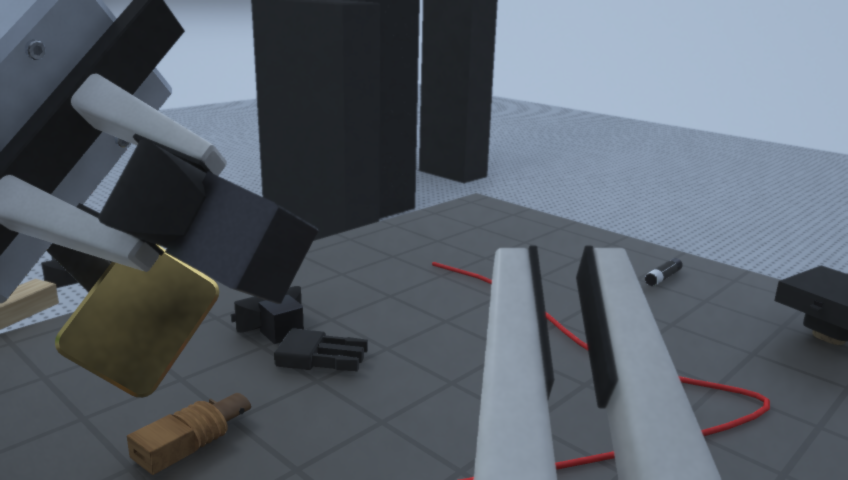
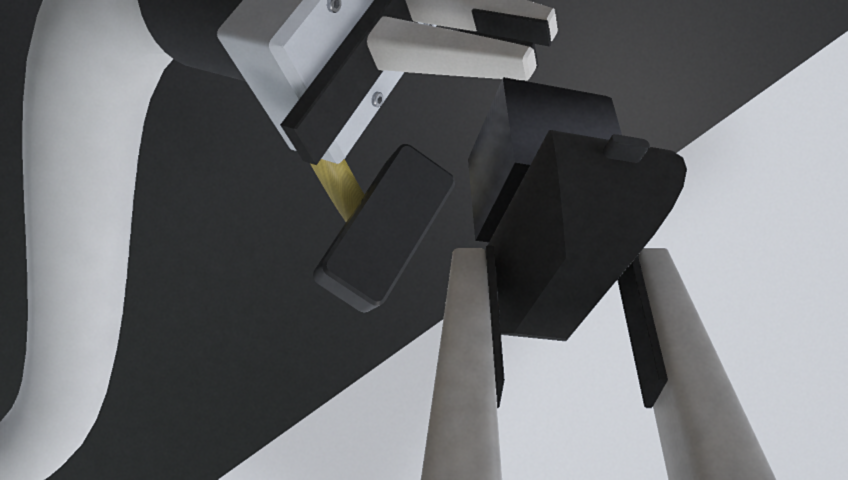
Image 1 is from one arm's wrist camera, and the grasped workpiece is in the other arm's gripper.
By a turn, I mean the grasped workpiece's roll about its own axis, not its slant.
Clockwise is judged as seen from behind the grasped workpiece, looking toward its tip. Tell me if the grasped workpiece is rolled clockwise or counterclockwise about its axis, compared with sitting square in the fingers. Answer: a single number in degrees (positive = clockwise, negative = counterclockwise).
14
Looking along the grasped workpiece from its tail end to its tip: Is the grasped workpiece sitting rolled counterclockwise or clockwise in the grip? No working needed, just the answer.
Clockwise
